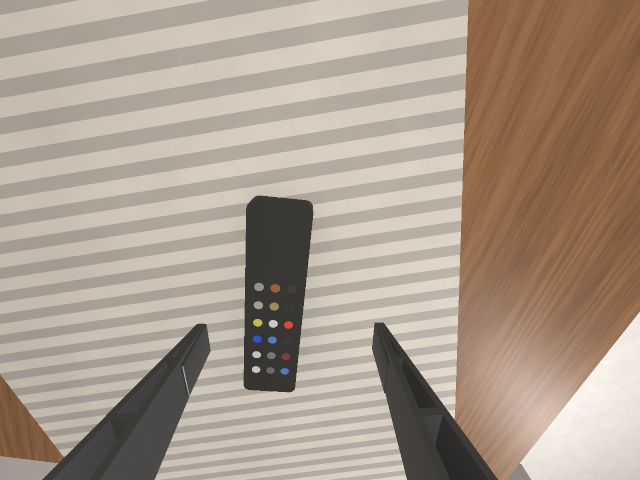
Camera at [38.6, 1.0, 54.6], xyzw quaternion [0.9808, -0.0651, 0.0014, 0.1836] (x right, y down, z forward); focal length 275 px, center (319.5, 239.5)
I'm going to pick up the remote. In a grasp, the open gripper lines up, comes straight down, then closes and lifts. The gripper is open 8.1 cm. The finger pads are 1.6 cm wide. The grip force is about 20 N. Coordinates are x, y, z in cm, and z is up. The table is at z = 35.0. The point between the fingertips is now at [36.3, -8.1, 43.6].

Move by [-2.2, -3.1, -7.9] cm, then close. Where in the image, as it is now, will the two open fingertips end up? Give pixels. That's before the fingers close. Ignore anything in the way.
[226, 303] and [327, 303]

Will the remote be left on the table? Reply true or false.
false

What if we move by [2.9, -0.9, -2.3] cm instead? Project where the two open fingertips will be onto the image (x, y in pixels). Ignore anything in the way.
[275, 317] and [414, 316]

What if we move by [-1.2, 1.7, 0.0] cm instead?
[174, 311] and [346, 310]
